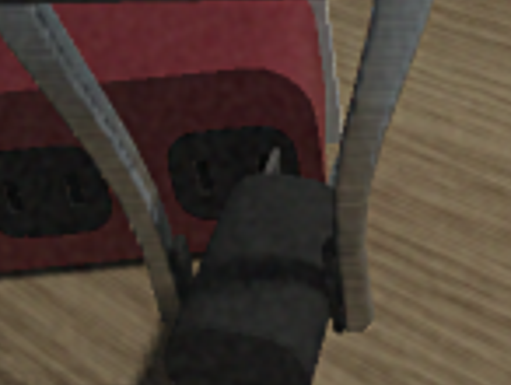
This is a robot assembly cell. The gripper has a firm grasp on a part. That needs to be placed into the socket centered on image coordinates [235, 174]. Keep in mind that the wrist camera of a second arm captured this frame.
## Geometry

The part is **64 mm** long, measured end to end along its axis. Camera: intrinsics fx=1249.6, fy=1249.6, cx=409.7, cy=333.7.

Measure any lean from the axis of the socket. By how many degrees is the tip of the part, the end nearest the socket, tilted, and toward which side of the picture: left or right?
10° to the right
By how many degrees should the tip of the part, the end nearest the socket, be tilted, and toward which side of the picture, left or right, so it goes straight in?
10° to the left
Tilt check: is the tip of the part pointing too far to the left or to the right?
right
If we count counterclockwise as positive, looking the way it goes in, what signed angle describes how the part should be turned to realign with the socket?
10°
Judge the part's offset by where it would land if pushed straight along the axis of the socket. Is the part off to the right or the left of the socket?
It's off to the right.
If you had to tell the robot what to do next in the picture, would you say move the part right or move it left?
I'd say move it left.
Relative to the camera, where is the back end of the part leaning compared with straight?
Away from the camera
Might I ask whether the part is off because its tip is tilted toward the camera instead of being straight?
Yes
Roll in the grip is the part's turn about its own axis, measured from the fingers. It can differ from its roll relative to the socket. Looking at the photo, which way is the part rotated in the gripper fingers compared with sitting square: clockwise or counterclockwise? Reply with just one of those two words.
clockwise
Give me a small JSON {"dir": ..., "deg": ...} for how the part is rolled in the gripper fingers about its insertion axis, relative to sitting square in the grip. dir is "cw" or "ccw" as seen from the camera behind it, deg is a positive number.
{"dir": "cw", "deg": 10}
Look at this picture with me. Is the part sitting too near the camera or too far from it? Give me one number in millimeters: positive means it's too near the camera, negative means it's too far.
+5.3 mm
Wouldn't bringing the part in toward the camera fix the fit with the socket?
No
